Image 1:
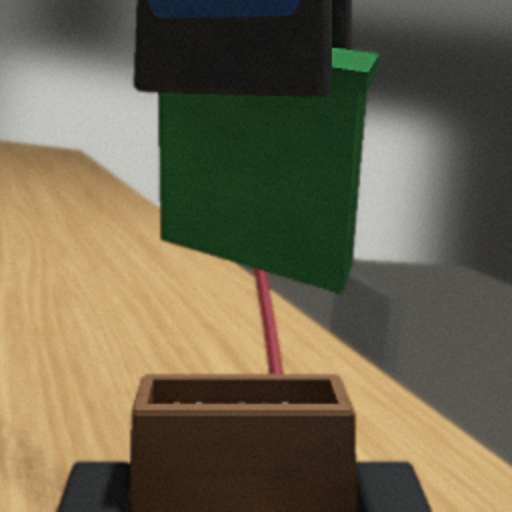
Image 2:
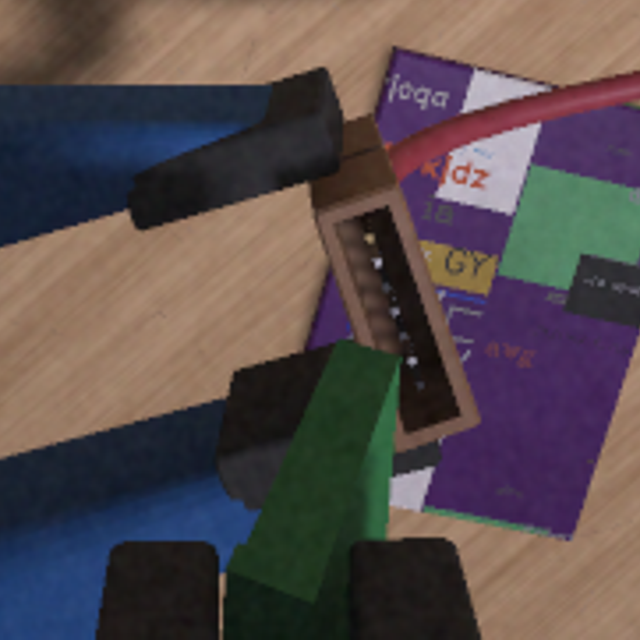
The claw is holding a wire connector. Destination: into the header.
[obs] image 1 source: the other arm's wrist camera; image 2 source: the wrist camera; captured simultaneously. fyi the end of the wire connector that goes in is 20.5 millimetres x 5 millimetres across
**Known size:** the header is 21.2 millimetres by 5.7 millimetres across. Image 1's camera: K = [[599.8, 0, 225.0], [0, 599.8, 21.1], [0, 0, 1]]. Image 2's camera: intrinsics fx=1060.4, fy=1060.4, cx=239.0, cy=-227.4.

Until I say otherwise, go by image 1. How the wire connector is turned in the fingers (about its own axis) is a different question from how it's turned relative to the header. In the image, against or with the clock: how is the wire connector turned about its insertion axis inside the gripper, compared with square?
with the clock

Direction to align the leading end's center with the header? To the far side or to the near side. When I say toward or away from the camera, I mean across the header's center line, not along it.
Far side

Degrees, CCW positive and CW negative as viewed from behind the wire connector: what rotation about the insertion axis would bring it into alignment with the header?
23.6°

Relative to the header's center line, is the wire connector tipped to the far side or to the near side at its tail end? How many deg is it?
22.3° to the near side

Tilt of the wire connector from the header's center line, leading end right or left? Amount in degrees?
1.6° left
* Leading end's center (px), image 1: [253, 254]
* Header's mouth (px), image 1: [242, 390]
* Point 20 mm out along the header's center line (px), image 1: [241, 212]
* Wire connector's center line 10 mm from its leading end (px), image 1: [256, 171]
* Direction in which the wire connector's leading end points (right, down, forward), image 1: [-0.01, 0.96, 0.27]
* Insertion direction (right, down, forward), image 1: [0.00, 0.99, -0.12]
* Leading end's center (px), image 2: [362, 460]
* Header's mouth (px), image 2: [397, 319]
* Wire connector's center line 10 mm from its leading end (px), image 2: [326, 560]
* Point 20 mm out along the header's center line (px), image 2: [432, 448]
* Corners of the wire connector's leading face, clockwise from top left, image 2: [340, 335], [401, 353], [384, 583], [324, 561]
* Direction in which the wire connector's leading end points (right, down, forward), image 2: [0.36, -0.12, 0.92]
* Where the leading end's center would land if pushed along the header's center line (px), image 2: [343, 351]
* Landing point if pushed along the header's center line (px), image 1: [254, 418]

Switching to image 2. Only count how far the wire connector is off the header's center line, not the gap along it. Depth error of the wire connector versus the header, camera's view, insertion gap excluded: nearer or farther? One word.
farther

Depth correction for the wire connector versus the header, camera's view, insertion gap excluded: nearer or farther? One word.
nearer
